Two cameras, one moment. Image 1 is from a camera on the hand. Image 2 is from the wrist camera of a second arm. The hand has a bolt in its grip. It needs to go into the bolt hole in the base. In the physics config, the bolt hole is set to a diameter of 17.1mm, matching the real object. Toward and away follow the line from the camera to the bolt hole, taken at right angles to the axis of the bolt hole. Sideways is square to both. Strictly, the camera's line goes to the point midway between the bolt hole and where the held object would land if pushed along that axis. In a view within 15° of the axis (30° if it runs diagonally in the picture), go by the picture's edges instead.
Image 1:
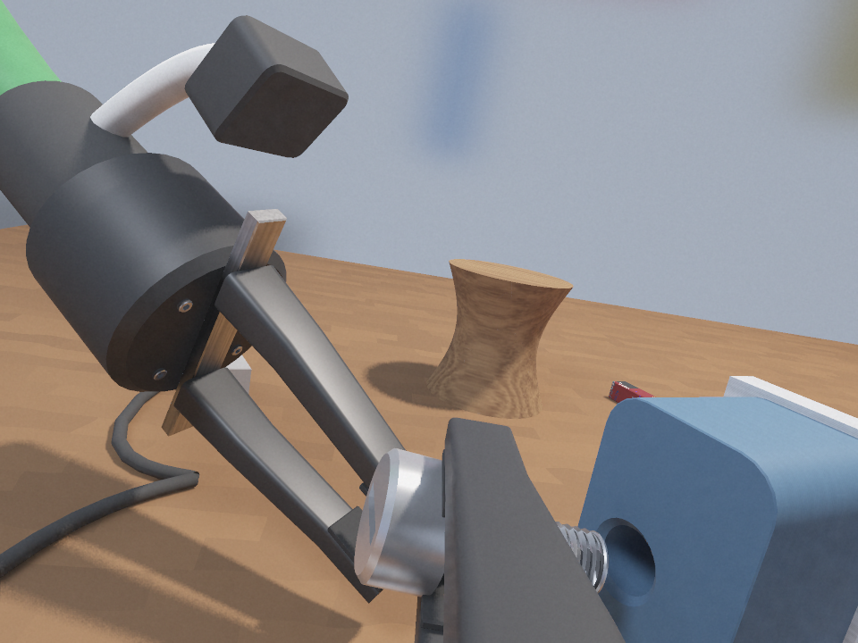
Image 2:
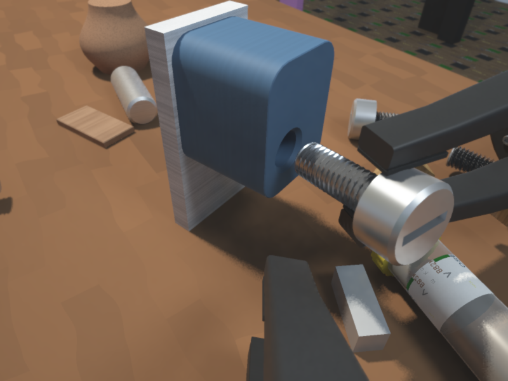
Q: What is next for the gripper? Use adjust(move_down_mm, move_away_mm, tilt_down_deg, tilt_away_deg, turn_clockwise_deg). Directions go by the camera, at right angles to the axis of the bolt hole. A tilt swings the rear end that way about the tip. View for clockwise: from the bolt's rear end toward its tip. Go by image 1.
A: adjust(0.5, -0.1, 20, -9, 0)

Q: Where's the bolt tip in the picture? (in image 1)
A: (592, 564)

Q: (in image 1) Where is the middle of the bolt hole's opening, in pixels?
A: (622, 561)

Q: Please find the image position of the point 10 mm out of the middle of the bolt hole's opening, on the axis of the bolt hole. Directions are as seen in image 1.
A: (592, 566)

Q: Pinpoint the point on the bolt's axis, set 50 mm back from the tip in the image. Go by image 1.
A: (400, 518)

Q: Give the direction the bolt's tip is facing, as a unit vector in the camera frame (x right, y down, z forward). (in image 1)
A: [0.94, 0.29, 0.18]

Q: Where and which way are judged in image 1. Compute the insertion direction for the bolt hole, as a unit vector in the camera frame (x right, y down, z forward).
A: [0.88, 0.06, 0.46]

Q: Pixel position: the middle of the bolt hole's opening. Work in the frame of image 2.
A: (289, 150)

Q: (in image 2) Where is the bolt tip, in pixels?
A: (308, 159)

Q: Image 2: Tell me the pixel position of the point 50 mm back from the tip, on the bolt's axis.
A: (406, 217)

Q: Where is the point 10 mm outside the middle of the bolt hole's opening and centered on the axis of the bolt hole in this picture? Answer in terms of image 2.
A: (308, 159)

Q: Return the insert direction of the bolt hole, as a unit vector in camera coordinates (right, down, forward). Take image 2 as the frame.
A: [-0.79, -0.41, 0.45]

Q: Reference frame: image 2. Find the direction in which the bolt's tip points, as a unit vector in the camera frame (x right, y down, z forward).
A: [-0.54, -0.44, 0.72]

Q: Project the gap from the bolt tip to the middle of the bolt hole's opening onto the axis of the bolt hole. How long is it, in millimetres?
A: 9.9 mm

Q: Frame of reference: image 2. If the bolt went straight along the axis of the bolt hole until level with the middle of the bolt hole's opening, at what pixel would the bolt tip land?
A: (288, 150)

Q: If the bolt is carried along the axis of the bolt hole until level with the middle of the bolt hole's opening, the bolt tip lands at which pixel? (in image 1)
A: (621, 559)
